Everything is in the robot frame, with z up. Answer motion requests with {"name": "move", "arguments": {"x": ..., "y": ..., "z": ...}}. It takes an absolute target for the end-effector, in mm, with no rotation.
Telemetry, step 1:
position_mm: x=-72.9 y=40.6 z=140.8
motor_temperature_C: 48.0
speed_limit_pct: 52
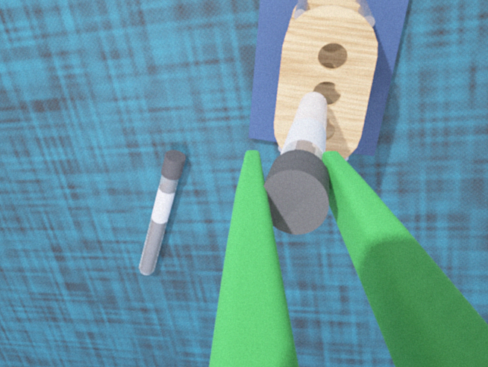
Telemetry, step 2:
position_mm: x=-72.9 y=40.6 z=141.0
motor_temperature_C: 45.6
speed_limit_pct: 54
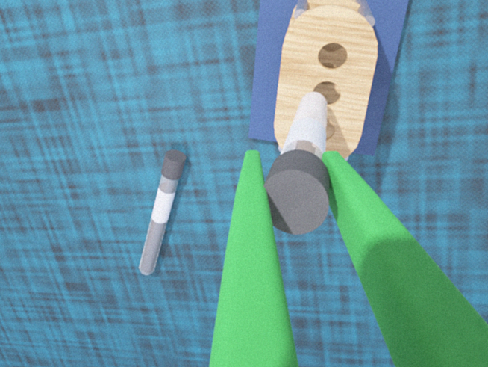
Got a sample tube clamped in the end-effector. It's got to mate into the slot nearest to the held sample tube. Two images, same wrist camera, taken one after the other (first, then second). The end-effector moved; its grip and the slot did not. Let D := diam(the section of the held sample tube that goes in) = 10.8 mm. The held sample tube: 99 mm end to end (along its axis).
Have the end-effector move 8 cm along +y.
{"name": "move", "arguments": {"x": -72.9, "y": 120.6, "z": 141.0}}
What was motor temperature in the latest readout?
45.6 C
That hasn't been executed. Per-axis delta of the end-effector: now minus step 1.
x=0.0 y=0.0 z=0.2
